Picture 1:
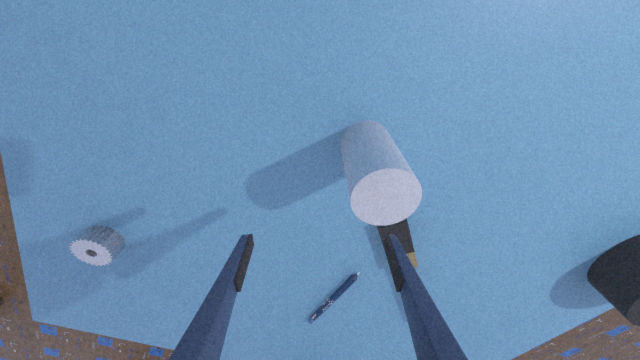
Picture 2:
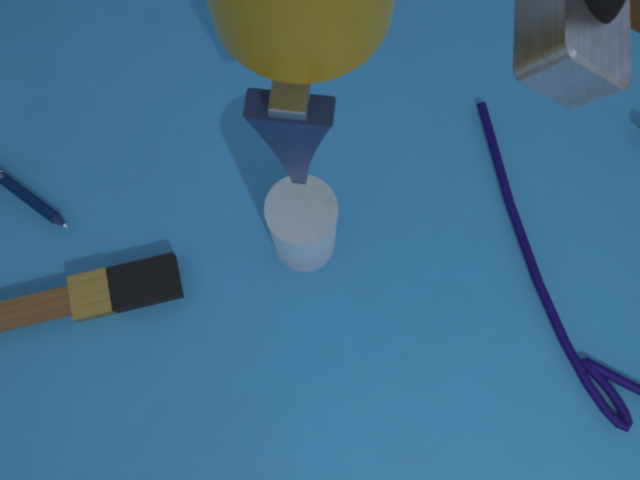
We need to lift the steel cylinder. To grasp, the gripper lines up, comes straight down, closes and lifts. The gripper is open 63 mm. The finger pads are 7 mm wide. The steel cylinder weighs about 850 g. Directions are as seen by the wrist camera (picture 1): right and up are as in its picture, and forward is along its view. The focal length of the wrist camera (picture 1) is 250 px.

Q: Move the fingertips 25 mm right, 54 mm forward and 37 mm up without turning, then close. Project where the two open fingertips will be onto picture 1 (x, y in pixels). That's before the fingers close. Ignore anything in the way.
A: [309, 167] and [399, 167]

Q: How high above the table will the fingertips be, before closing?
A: 46 mm

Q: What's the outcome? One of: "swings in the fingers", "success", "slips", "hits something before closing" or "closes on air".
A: hits something before closing

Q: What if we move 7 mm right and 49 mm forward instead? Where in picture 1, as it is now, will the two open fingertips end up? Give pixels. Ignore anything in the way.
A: [283, 221] and [376, 222]

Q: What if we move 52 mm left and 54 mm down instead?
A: [146, 351] and [277, 350]

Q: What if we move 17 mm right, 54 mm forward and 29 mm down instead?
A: [298, 261] and [388, 261]

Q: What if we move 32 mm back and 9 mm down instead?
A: [229, 286] and [406, 286]
